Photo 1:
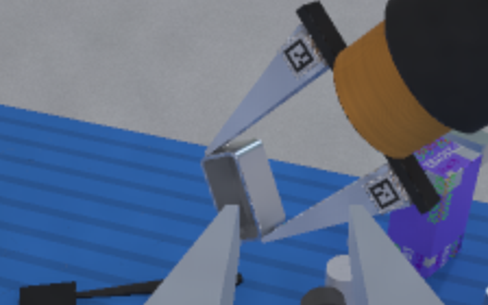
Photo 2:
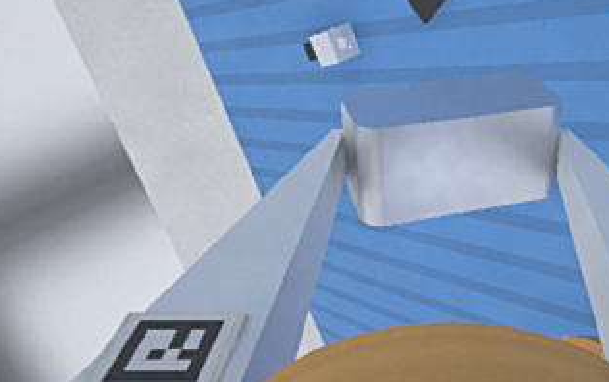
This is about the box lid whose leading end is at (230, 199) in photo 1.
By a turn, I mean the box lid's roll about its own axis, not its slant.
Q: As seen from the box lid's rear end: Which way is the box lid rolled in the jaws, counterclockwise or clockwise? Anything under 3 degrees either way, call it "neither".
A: counterclockwise
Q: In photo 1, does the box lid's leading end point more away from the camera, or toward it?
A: toward
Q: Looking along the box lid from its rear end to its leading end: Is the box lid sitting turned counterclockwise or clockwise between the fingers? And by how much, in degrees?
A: counterclockwise, 18.8 degrees
